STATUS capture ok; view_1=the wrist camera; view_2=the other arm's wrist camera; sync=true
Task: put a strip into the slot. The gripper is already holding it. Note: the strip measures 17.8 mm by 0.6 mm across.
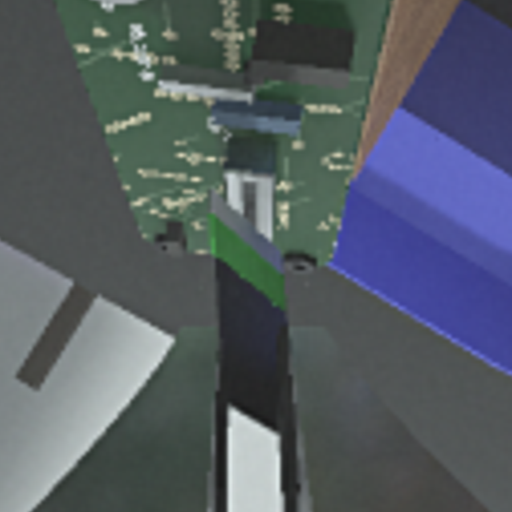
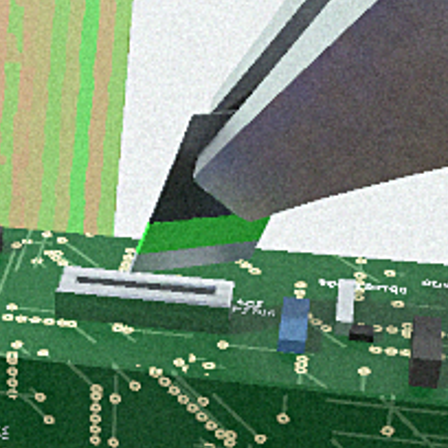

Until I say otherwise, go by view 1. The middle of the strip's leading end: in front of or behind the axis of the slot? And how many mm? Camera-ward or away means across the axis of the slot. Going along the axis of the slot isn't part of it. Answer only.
In front, 5.9 mm
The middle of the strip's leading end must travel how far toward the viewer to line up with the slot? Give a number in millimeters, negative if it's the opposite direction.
-5.9
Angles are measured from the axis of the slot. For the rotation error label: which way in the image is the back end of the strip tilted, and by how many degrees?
Right, 12°
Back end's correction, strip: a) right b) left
b
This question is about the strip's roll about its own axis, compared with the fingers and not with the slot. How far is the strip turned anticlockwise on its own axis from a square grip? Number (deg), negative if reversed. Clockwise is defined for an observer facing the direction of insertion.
32
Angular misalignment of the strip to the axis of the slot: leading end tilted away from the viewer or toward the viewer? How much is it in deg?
Away, 16°
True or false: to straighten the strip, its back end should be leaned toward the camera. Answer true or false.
false
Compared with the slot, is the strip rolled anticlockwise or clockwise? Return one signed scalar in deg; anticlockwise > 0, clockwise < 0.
31
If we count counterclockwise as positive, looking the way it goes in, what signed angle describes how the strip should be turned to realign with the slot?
-31°
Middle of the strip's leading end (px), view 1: [245, 221]
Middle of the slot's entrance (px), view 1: [249, 209]
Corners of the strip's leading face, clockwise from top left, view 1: [206, 189], [211, 187], [280, 250], [276, 252]
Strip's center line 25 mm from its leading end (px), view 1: [261, 392]
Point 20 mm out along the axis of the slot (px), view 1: [226, 348]
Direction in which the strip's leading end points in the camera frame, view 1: [-0.07, -0.90, 0.44]
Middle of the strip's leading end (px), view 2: [189, 264]
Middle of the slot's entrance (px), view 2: [144, 284]
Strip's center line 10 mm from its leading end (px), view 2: [211, 215]
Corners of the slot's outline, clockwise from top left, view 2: [76, 274], [215, 287], [214, 294], [74, 281]
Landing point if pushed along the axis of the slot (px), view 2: [187, 289]
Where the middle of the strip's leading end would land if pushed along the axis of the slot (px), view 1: [250, 193]
